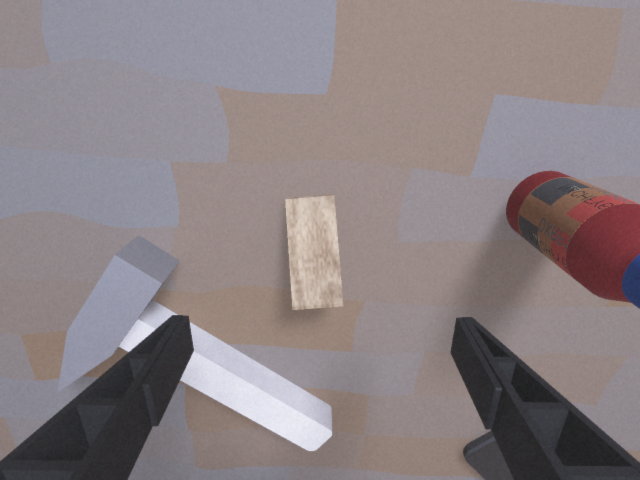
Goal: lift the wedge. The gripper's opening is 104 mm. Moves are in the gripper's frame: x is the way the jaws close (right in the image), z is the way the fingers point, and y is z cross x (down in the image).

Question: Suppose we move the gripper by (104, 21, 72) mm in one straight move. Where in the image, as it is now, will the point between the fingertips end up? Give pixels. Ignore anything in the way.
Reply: (497, 289)

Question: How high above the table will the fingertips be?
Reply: 14 mm

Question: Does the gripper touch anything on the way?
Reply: No
